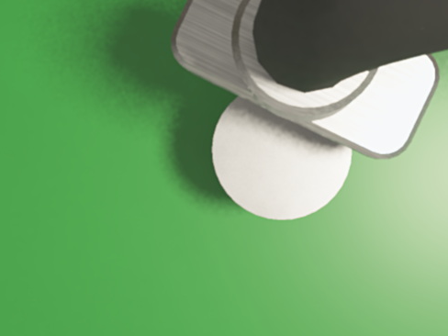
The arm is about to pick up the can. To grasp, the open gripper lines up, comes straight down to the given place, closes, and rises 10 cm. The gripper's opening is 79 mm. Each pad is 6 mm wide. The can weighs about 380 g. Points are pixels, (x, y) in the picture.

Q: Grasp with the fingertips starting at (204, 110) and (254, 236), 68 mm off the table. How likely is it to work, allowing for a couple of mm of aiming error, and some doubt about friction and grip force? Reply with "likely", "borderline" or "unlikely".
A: unlikely
